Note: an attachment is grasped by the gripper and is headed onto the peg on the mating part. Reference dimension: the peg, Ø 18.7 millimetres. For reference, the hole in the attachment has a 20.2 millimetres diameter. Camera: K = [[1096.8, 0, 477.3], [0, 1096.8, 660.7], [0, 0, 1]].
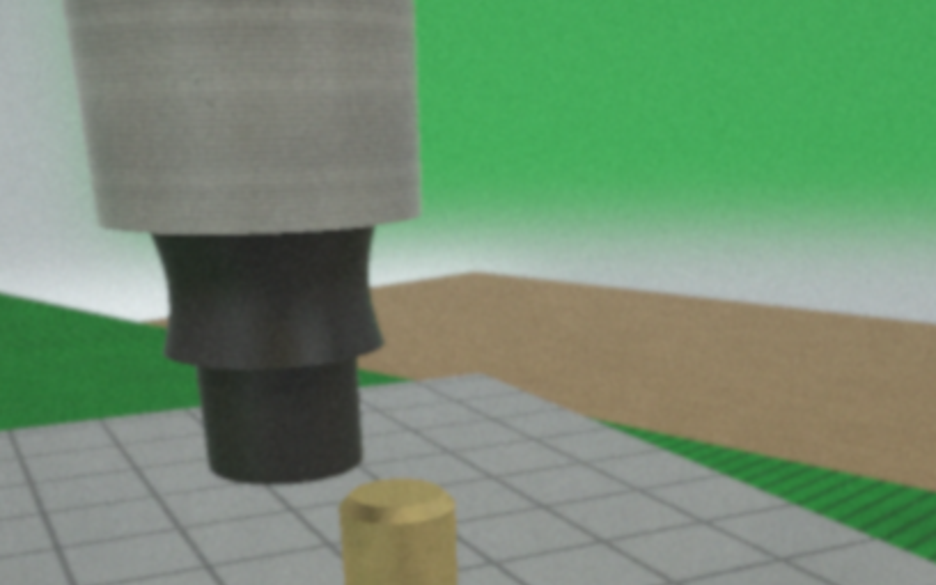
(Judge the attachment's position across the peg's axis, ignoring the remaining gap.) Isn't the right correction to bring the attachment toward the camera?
No
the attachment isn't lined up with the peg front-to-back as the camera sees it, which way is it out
forward, toward the camera
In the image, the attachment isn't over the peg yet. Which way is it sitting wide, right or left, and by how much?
Left, 16 mm
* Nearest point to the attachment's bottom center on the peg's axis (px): (394, 443)
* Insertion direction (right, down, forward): [0.02, 0.89, 0.45]
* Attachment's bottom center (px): (287, 462)
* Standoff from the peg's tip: 8 mm
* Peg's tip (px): (396, 492)
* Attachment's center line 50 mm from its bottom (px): (249, 80)
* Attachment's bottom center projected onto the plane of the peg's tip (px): (291, 513)
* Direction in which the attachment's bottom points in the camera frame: [0.02, 0.89, 0.45]
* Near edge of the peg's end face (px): (399, 506)
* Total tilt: 0°
